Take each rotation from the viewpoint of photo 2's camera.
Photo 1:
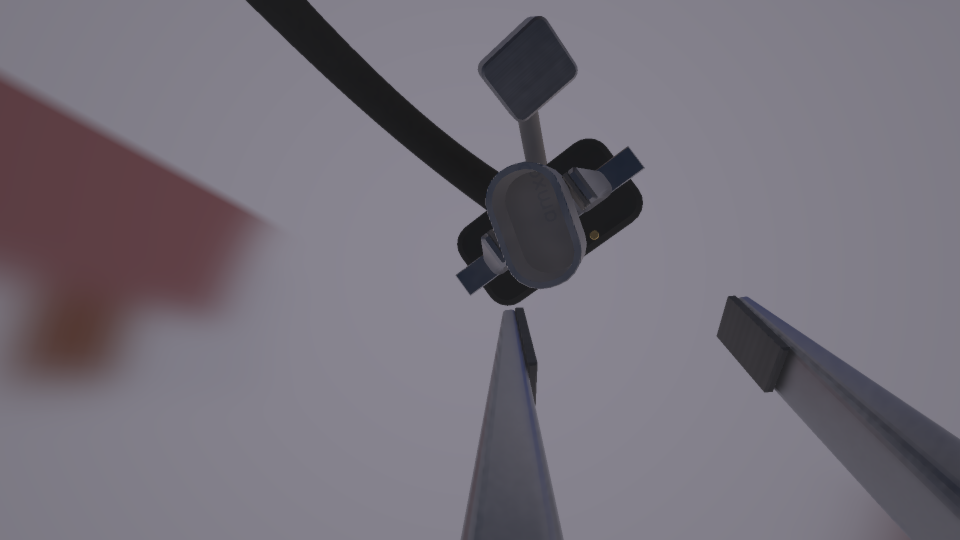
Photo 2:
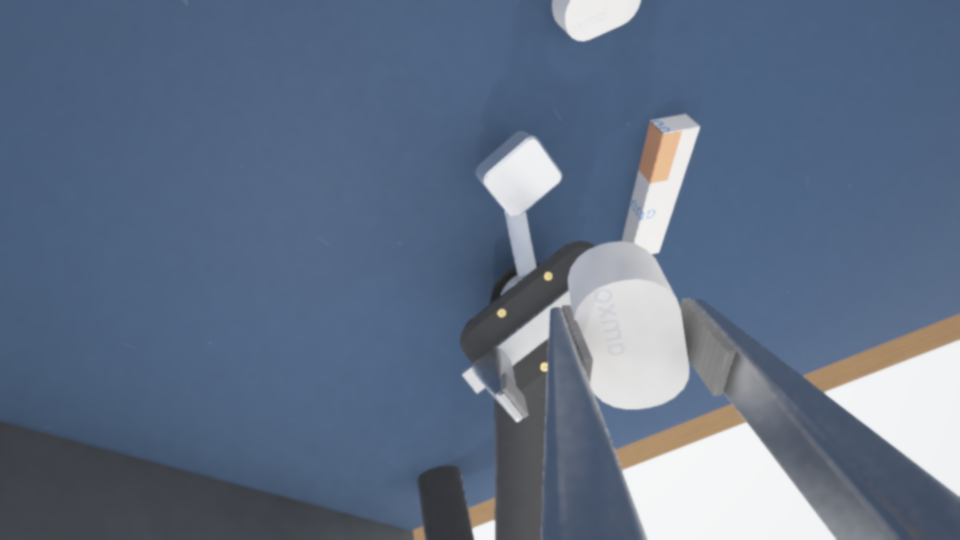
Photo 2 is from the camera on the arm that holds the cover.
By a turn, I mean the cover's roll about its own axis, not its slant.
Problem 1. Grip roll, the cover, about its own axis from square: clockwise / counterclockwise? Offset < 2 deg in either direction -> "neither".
Counterclockwise
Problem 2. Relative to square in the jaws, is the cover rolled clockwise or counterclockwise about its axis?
Counterclockwise
